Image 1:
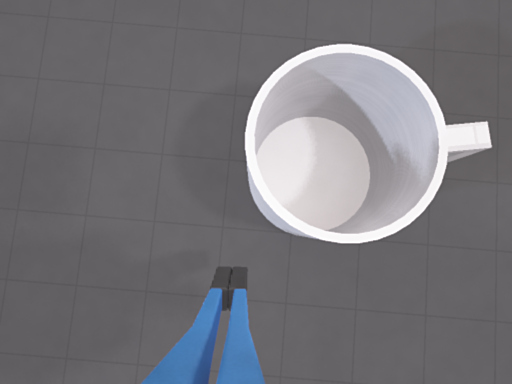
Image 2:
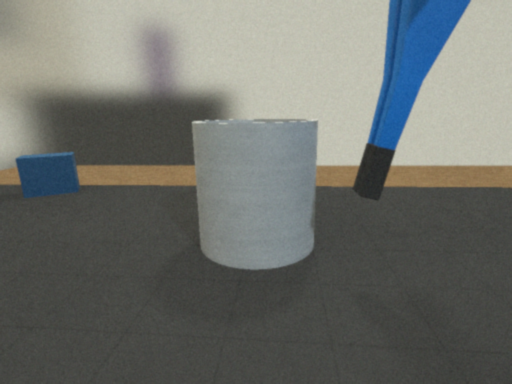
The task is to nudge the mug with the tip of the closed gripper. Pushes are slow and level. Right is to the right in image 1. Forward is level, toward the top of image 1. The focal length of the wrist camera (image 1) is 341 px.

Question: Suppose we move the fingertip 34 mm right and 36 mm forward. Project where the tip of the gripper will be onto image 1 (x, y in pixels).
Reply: (298, 205)

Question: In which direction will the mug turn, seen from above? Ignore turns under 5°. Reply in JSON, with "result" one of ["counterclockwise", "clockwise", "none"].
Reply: {"result": "none"}
